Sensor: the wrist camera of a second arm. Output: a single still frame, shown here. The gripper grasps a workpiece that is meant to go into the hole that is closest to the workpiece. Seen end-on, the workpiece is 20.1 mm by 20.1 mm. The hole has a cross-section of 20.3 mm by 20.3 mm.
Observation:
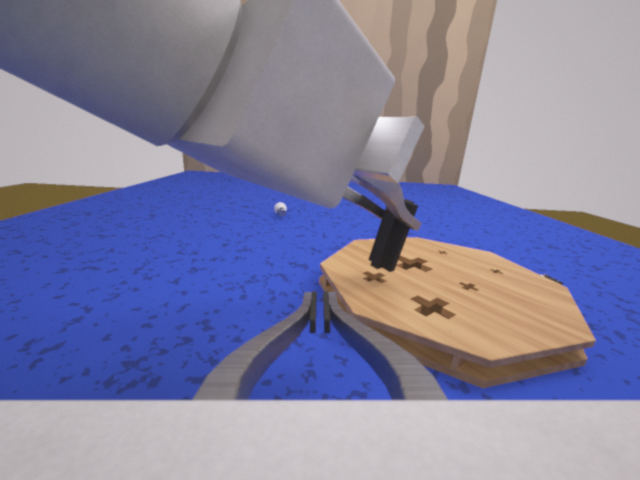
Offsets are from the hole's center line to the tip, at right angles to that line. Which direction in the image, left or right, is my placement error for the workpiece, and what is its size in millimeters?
Right, 3.9 mm

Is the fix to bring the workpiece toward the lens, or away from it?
Away from the lens, 3.7 mm.

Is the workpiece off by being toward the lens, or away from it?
Toward the lens, 3.7 mm.

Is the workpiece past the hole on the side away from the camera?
No

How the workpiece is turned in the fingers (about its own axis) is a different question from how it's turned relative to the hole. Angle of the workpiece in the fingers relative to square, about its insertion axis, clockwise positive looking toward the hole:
-6.7°

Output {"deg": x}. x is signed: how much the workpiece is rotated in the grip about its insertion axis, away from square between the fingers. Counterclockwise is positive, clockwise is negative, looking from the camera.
{"deg": 6.7}

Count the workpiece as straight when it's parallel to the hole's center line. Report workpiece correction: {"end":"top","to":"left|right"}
{"end":"top","to":"left"}

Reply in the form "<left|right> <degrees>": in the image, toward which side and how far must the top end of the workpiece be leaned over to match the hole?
left 10.5

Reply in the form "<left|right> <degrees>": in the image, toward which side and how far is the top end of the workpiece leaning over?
right 10.5
